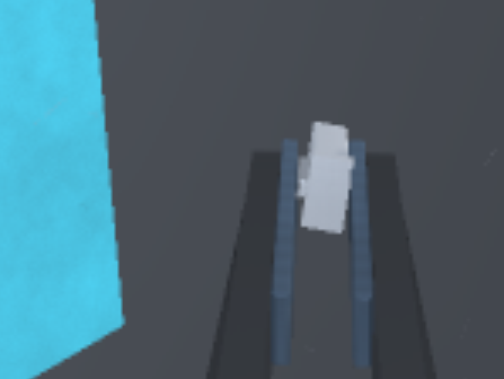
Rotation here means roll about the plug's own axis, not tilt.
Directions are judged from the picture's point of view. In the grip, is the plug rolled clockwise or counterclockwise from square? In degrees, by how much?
clockwise, 9°
